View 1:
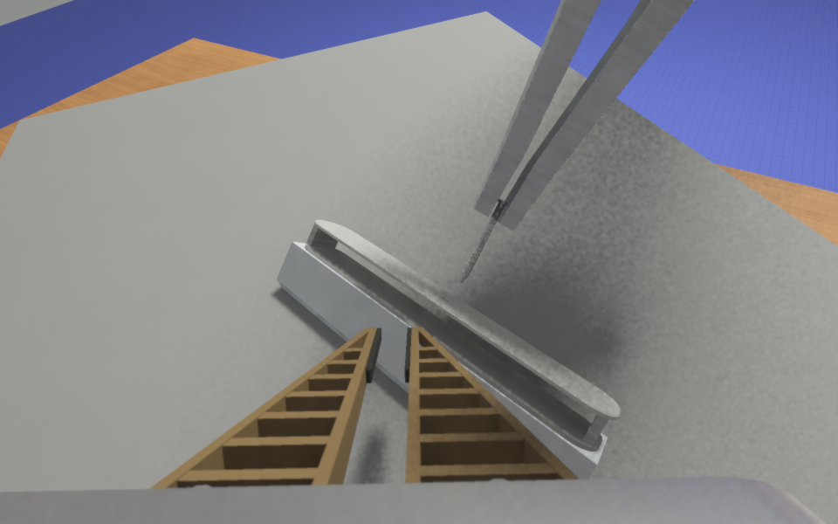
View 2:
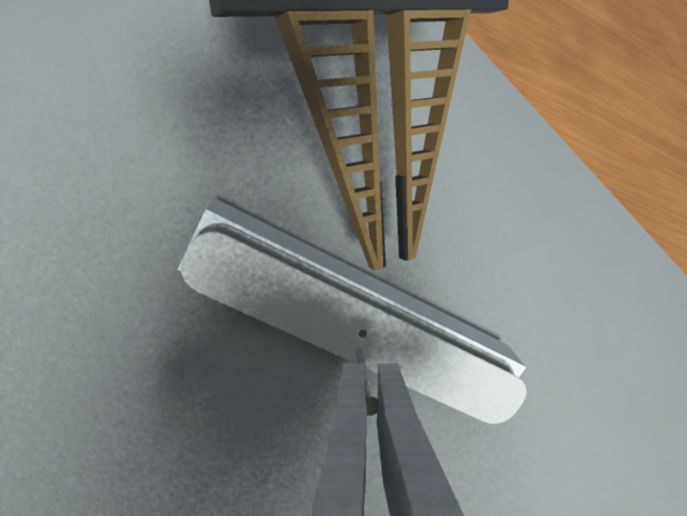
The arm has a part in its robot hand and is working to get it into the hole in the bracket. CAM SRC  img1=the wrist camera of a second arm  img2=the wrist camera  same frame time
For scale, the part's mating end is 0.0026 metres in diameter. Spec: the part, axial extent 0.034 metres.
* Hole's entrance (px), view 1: (445,299)
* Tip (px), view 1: (461,282)
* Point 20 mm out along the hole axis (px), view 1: (469,252)
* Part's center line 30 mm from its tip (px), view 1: (498,210)
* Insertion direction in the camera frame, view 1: [-0.43, 0.88, 0.18]
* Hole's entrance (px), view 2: (362,334)
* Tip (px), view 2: (358,346)
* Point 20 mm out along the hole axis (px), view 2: (369,363)
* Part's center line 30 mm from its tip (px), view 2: (368,398)
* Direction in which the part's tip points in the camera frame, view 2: [-0.06, -0.31, 0.95]
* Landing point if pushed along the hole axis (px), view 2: (356,335)
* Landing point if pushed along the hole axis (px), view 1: (451,301)

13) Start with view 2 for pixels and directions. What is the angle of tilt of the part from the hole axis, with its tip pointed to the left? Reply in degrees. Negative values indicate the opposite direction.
0

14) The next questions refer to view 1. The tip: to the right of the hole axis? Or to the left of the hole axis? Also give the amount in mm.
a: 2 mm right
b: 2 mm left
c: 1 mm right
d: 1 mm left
a
